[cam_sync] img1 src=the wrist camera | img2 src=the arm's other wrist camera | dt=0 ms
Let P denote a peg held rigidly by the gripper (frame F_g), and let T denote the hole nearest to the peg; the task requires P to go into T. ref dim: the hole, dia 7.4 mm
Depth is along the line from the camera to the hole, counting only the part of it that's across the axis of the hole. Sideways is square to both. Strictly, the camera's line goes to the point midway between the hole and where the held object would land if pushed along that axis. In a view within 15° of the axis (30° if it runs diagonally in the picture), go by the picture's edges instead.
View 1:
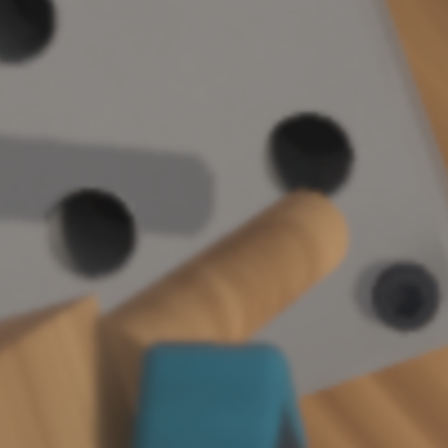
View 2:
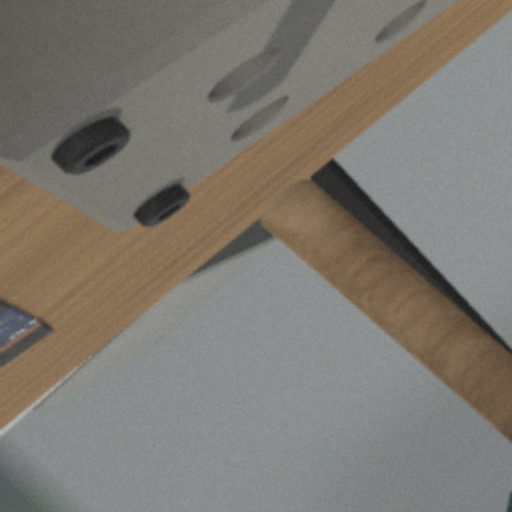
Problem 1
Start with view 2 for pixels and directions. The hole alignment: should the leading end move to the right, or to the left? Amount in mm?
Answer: 4 mm right
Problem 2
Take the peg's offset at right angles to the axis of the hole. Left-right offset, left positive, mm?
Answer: 4 mm
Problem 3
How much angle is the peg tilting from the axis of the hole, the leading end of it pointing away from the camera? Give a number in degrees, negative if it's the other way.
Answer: 14
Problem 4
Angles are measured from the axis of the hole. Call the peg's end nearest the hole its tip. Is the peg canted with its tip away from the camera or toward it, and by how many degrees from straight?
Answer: Tip away from the camera, 14°
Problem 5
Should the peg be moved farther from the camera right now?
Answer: Yes
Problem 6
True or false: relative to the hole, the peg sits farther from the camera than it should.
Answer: False
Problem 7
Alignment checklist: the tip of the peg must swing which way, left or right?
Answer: right
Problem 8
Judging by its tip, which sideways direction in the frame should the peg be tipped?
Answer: Right
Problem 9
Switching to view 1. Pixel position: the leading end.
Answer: (305, 234)
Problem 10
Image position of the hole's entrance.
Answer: (307, 157)
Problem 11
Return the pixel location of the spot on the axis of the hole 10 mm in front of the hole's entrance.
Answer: (301, 180)
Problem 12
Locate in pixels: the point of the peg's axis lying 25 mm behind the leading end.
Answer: (192, 318)
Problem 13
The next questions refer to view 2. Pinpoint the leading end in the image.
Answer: (287, 203)
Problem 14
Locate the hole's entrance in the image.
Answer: (262, 118)
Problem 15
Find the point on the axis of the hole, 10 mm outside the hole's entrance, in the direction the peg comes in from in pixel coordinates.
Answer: (328, 188)
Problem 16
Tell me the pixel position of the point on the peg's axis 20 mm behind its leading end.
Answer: (426, 324)
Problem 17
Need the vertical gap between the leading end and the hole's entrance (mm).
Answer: 9
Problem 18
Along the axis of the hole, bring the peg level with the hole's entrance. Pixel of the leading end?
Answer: (226, 139)
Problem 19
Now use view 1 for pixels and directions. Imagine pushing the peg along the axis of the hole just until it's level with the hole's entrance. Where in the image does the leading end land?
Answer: (310, 211)
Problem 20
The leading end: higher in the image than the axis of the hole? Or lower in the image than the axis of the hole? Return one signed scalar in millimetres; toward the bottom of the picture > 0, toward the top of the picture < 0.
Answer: 5
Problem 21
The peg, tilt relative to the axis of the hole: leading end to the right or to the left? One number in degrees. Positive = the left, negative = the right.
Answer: -15
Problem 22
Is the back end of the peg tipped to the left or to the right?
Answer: left
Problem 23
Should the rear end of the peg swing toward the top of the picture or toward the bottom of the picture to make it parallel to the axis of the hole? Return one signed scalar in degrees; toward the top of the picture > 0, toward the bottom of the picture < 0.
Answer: 1
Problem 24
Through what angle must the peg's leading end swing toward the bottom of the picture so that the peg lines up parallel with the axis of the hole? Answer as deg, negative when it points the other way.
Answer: 1
